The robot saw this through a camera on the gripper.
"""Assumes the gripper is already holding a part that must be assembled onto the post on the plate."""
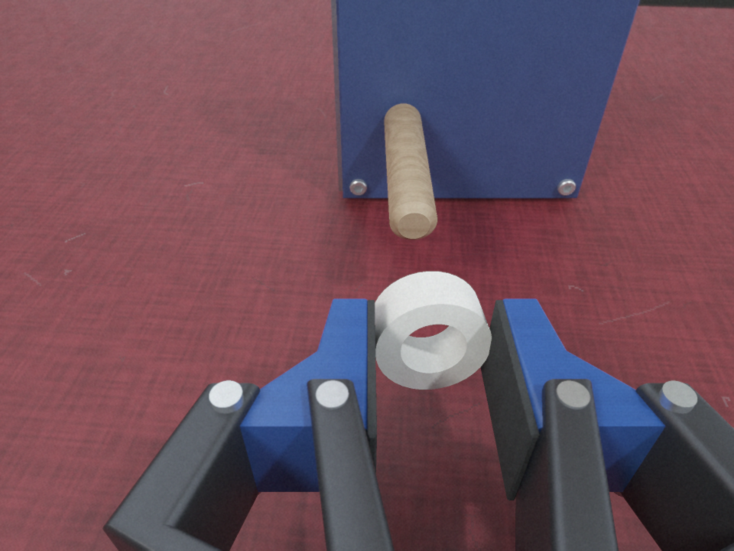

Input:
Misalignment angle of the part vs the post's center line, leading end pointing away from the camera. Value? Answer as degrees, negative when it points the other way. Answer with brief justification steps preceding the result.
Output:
Leading end at [425, 314]
10 mm back along its center line: [433, 350]
If it were straight, that would be at [429, 354]
The difference has a component of 3.4 px nearer to the camera
At about 3.47 px/mm, that's 3.4 / 3.47 = 1.0 mm
Its rear end leans asin(1.0 / 10) = 6° that way, so its leading end points further from the camera
=> 6
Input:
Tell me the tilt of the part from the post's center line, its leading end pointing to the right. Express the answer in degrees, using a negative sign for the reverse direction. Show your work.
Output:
Leading end at [425, 314]
10 mm back along its center line: [433, 350]
If it were straight, that would be at [429, 354]
The difference has a component of 5.0 px to the right
At about 5.47 px/mm, that's 5.0 / 5.47 = 0.9 mm
Its rear end leans asin(0.9 / 10) = 5° that way, so its leading end points to the left
=> -5
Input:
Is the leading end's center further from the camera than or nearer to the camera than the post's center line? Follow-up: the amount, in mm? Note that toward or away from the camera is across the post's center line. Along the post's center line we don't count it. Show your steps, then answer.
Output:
Leading end at [425, 314], post at [413, 226]
Gap along the axis ≈ 28.7 mm
Pushed straight on, it lands at [415, 226]
Its miss has a component of 0.7 px further from the camera
Scale that way ≈ 3.35 px/mm
Offset = 0.7 / 3.35 = 0.2 mm
=> 0.2 mm further
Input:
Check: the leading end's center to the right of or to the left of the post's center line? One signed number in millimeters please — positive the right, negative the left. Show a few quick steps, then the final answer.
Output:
Leading end at [425, 314], post at [413, 226]
Gap along the axis ≈ 28.7 mm
Pushed straight on, it lands at [415, 226]
Its miss has a component of 1.3 px to the right
Scale that way ≈ 4.23 px/mm
Offset = 1.3 / 4.23 = 0.3 mm
=> 0.3
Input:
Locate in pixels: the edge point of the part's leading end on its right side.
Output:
[478, 306]
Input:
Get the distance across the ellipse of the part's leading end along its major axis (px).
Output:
108
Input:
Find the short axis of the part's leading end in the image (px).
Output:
81
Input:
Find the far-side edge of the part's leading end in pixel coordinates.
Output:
[429, 352]
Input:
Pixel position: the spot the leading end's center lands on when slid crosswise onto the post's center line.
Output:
[423, 314]
